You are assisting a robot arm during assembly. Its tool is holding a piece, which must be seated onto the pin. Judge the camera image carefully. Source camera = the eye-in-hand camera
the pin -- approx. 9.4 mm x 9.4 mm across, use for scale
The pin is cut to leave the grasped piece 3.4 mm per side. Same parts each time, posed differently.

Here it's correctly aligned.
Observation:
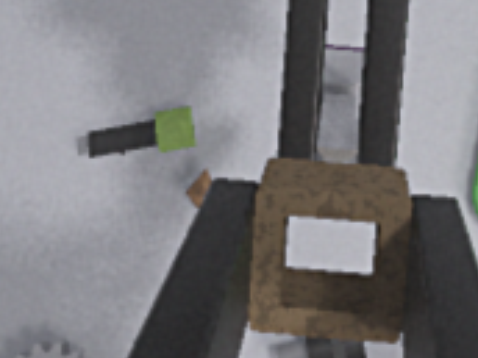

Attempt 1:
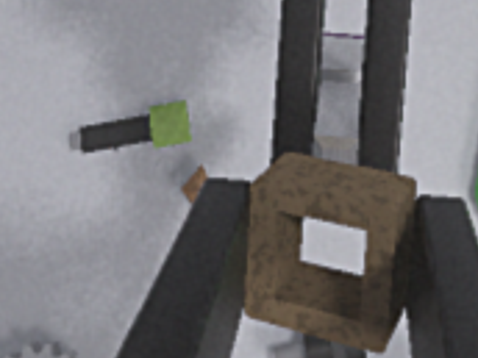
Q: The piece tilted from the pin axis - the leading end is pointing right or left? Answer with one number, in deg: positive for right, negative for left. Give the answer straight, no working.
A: 17.7
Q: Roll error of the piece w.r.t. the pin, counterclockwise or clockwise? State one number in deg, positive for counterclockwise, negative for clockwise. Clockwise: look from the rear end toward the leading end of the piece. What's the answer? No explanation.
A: 0.0
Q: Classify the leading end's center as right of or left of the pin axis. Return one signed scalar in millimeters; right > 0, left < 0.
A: 2.6
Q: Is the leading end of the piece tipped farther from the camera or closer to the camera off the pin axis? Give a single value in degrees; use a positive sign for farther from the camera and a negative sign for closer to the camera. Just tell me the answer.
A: -1.9
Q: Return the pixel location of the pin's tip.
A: (334, 161)

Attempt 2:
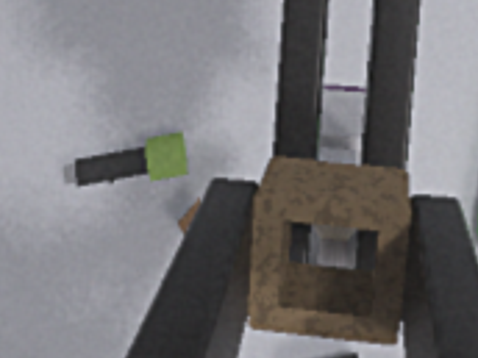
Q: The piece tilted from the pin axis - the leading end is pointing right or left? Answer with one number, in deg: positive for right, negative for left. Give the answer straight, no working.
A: 2.9
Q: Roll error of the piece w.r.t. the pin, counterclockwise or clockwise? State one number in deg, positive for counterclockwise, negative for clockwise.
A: 0.0
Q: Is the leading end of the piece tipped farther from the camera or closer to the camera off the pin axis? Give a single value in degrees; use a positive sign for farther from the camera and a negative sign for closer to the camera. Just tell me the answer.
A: -4.4
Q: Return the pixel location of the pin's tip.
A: (332, 252)

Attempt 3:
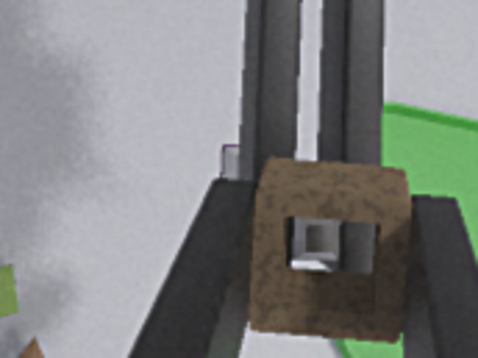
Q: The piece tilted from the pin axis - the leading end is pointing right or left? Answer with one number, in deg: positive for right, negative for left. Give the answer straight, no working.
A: 16.0
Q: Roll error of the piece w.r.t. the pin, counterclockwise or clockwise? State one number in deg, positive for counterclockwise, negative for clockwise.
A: 0.0
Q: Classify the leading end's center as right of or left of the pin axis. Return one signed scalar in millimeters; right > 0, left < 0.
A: -0.2
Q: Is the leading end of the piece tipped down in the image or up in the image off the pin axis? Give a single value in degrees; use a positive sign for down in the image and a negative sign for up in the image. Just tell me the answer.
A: -12.4
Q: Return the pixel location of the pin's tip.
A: (319, 238)
